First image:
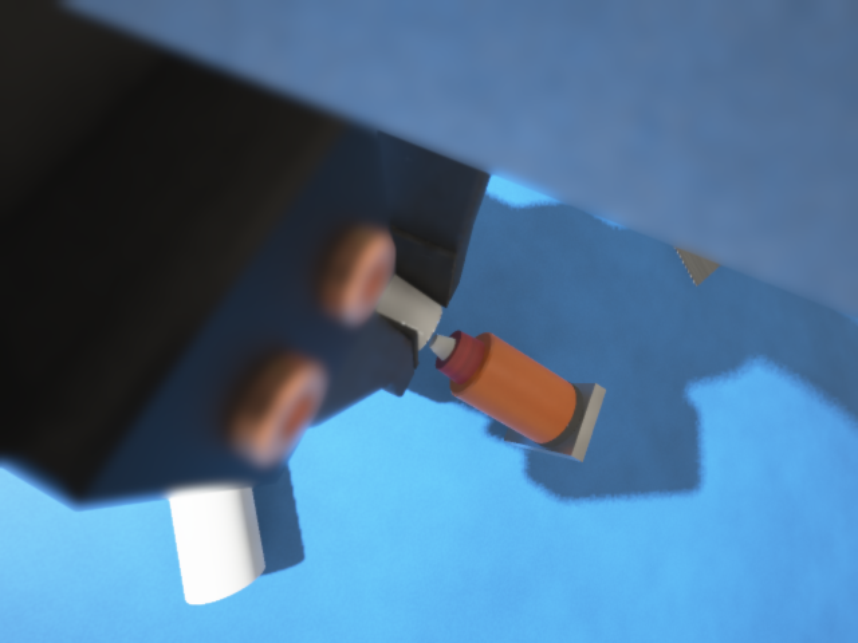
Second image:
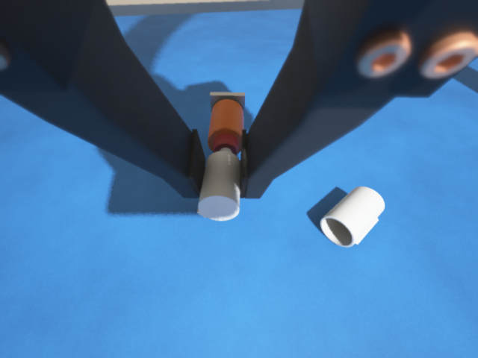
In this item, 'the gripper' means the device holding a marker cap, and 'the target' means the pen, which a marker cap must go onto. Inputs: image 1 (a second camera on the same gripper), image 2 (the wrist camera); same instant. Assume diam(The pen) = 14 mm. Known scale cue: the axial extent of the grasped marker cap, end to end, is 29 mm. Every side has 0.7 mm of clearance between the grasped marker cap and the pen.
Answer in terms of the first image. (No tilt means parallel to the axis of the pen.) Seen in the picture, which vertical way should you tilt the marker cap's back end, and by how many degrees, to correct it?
Down, 2°
